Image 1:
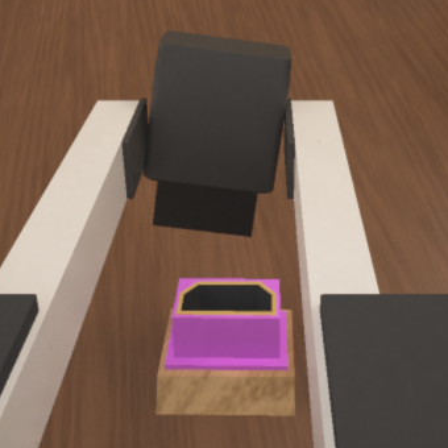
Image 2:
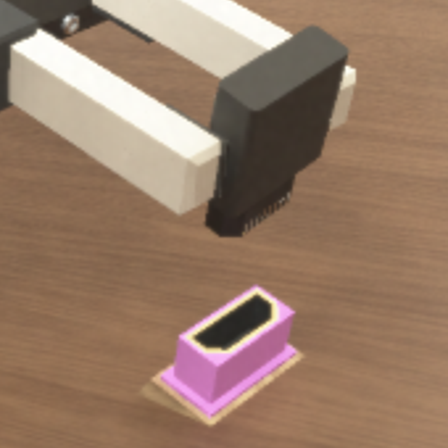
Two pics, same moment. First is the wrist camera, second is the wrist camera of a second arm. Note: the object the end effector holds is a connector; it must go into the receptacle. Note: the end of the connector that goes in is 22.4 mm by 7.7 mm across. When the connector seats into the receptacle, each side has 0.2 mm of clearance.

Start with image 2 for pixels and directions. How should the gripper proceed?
Tilt the connector's tail end 10 deg away from the viewer, pivoting on its tip. Move the connector 2.0 mm to the right and 7.0 mm toward the viewer. Then slide it straight in.
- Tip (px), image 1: [203, 221]
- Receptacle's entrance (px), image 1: [227, 297]
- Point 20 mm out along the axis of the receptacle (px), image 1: [226, 232]
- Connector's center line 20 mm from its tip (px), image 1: [214, 141]
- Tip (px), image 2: [252, 209]
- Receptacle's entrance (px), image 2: [237, 324]
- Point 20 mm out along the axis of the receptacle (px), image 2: [251, 259]
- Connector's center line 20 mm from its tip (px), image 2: [266, 146]
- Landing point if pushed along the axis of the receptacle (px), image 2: [233, 302]
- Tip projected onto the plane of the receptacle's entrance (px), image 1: [207, 316]
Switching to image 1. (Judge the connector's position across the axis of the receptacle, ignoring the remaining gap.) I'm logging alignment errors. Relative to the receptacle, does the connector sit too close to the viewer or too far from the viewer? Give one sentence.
It sits too close to the viewer.
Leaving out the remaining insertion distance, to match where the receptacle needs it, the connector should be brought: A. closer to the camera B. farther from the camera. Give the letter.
B
